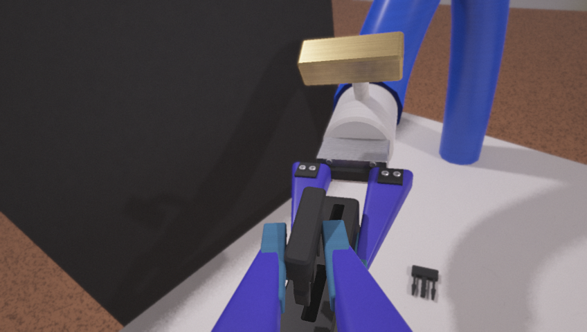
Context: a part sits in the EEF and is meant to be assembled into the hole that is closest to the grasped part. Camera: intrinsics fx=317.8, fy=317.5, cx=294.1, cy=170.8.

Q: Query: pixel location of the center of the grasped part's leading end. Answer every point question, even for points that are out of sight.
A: (308, 275)

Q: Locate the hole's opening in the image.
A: (315, 290)

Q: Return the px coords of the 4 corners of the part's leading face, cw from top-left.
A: (308, 249), (320, 251), (309, 306), (295, 303)

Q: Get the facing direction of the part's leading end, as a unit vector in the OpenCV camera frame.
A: [0.05, 0.70, 0.71]

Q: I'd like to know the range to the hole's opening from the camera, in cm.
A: 16.5 cm

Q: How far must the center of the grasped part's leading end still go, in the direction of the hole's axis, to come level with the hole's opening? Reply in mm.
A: 14.0 mm

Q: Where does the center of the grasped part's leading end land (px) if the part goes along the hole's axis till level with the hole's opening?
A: (311, 293)

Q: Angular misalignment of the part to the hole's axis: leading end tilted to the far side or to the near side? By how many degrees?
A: Far side, 9°

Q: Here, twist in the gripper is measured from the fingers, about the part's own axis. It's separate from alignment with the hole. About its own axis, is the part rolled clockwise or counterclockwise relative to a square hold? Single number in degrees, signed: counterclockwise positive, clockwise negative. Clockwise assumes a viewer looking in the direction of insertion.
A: -15

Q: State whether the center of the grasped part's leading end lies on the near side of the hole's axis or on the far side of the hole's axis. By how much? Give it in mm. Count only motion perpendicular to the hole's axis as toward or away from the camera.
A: Near side, 1.0 mm

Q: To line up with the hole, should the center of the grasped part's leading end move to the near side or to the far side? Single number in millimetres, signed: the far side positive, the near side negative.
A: 1.0

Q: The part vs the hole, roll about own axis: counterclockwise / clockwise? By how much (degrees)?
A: Counterclockwise, 2°

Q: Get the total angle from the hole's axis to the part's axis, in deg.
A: 10°
